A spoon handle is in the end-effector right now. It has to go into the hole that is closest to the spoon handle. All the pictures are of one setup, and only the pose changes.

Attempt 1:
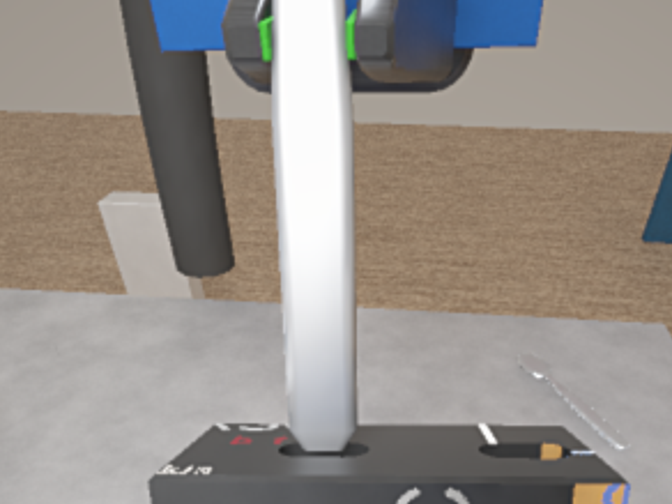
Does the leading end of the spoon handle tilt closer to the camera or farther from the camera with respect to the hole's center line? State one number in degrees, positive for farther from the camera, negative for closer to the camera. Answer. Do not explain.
0

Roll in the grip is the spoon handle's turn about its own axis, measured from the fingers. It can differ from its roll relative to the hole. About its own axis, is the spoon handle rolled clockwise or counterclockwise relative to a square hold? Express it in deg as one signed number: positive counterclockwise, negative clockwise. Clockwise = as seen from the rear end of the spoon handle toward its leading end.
0

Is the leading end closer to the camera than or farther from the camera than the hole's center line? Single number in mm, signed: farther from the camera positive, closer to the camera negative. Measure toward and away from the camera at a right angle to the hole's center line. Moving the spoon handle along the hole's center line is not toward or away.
0.0

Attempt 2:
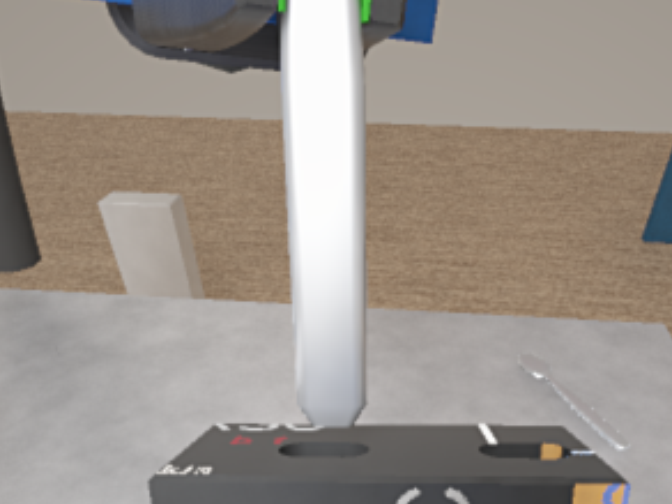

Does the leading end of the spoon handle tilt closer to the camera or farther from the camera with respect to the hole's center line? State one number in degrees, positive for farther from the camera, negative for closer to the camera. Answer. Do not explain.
0

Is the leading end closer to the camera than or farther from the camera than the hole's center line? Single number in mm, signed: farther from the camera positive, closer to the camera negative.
-1.0

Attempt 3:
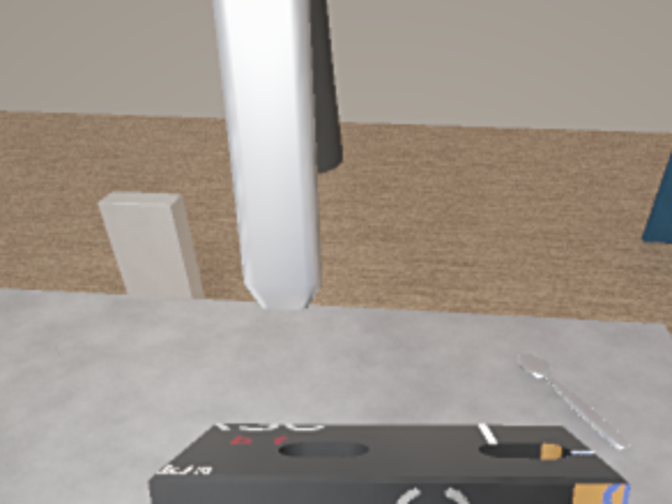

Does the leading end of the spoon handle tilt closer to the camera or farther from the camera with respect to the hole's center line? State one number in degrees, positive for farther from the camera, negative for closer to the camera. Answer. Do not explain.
8

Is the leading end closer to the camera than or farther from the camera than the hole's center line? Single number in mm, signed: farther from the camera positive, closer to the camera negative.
-2.5

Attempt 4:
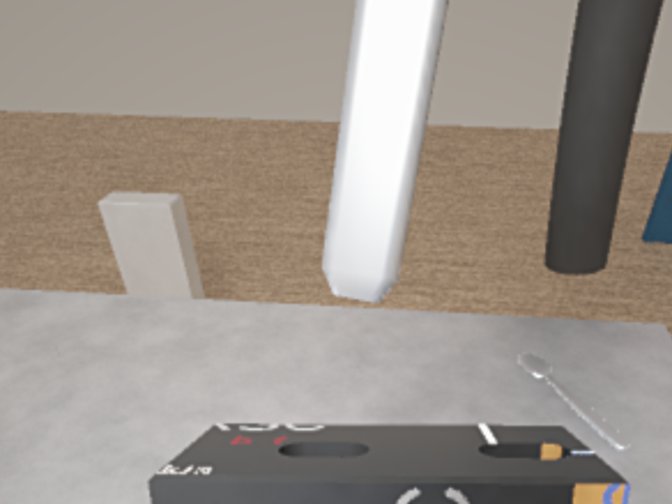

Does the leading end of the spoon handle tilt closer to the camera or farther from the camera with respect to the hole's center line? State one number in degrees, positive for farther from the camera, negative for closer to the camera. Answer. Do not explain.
2

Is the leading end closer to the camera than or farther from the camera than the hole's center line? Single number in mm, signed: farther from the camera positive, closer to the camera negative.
-5.1

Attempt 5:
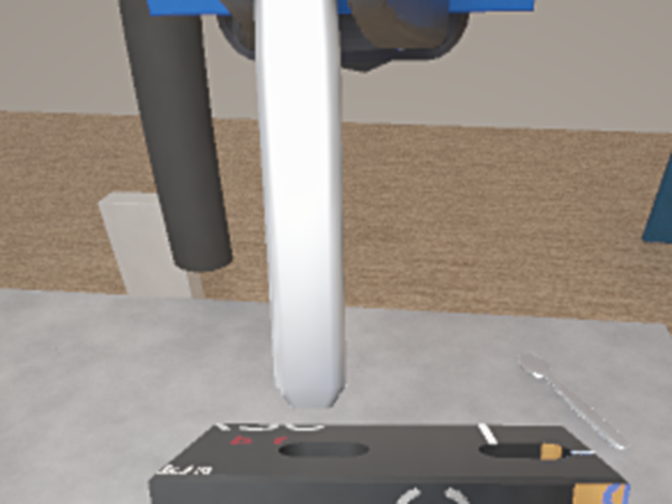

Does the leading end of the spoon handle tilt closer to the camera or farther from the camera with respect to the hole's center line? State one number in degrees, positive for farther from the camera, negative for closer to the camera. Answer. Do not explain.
0

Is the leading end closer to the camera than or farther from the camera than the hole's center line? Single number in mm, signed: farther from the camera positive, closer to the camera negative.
-0.8

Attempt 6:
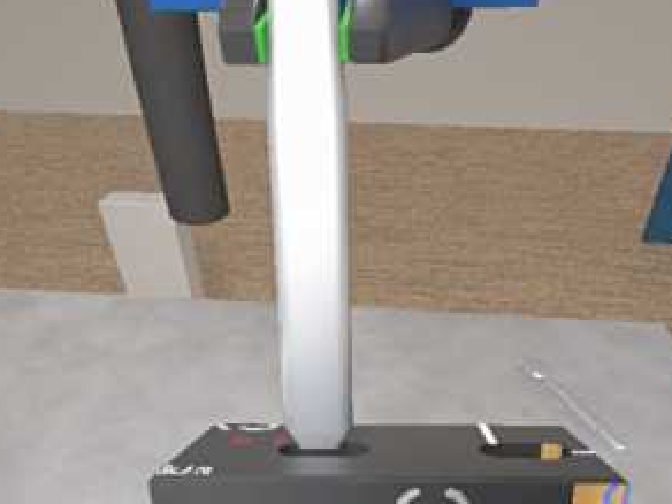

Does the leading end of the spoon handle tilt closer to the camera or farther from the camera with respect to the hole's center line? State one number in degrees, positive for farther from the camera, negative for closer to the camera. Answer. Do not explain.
0

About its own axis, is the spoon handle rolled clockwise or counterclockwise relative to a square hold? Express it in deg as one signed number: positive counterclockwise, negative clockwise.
0

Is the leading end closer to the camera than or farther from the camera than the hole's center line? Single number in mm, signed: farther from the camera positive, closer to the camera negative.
1.3

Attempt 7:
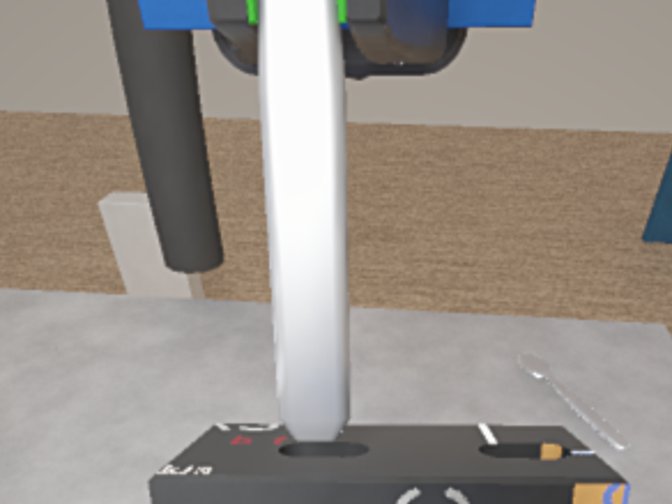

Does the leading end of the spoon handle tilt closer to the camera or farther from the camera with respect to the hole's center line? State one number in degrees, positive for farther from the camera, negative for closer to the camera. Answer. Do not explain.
0

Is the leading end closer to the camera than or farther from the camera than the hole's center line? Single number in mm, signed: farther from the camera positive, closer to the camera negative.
-3.6

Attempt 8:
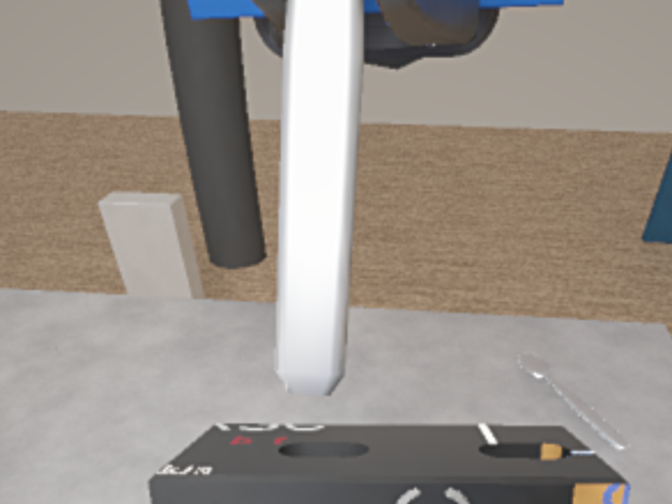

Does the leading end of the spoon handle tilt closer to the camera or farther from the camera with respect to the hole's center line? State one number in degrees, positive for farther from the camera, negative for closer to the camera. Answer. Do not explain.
-3

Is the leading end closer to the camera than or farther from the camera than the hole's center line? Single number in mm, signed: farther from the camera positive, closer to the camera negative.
1.3
